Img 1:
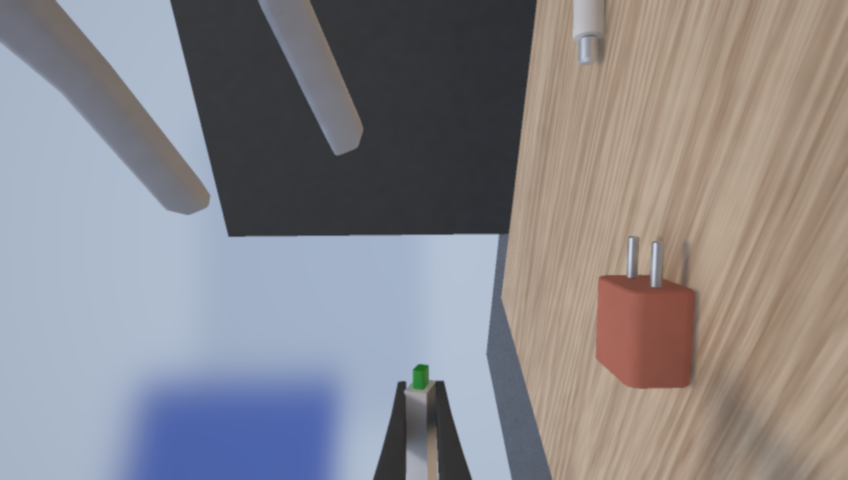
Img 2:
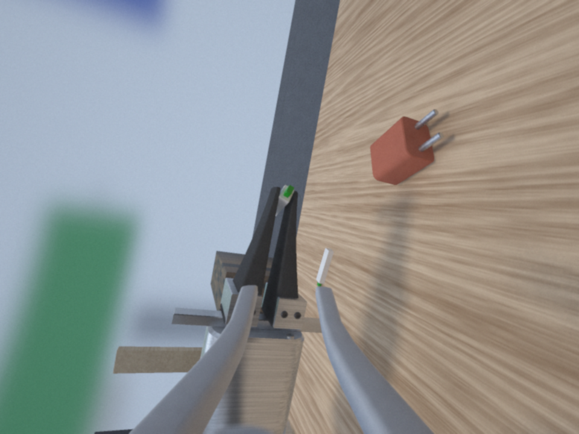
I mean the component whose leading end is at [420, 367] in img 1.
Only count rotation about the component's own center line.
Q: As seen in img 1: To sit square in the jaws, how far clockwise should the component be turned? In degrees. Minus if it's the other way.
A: -21

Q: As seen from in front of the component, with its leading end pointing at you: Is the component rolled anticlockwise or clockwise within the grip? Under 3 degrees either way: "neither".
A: clockwise
